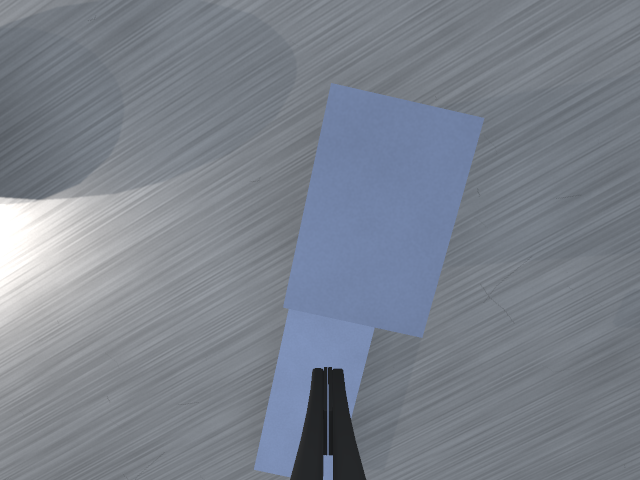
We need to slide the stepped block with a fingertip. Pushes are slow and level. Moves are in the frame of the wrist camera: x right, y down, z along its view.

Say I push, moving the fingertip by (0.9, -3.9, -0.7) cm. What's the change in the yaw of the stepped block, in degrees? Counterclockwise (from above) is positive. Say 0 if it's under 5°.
0
